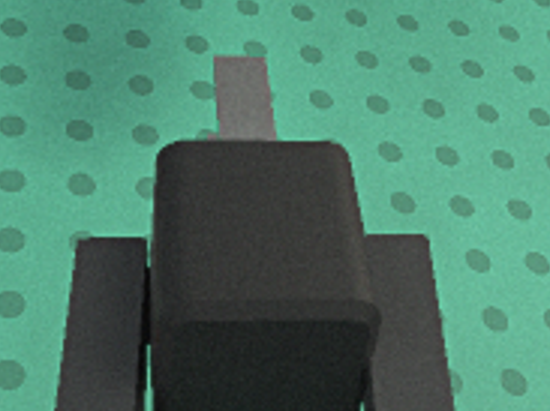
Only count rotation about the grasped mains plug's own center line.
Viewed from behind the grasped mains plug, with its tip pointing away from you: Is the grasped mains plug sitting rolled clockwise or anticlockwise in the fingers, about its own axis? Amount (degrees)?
Clockwise, 5°
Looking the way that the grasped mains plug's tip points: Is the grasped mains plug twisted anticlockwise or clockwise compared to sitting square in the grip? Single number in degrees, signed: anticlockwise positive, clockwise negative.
-5
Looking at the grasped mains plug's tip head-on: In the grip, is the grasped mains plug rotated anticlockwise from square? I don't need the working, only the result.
Yes
